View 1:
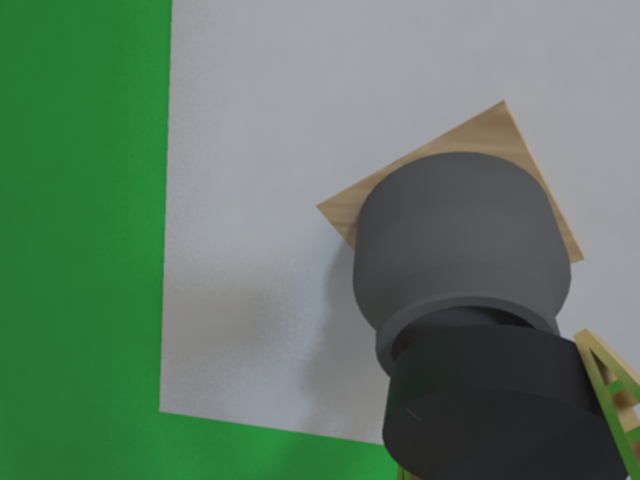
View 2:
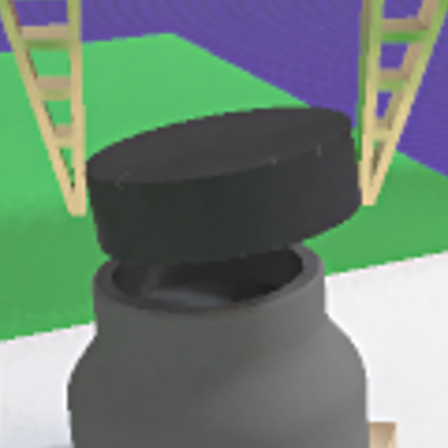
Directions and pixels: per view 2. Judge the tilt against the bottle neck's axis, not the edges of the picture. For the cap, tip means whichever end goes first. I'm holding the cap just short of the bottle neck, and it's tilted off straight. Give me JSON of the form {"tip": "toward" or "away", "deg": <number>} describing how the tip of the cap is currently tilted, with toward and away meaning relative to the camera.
{"tip": "toward", "deg": 4}

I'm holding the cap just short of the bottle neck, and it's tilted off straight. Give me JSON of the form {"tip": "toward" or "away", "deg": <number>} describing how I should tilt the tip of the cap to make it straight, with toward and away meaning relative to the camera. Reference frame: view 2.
{"tip": "away", "deg": 4}

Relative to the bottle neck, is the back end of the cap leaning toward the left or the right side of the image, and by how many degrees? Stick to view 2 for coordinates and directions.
Toward the left side, 6 degrees

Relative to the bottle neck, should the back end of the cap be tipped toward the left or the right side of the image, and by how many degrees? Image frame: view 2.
Toward the right side, 6 degrees

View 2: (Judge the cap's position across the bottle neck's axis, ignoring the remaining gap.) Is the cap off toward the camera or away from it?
toward

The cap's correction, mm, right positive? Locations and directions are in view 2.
-5.1 mm
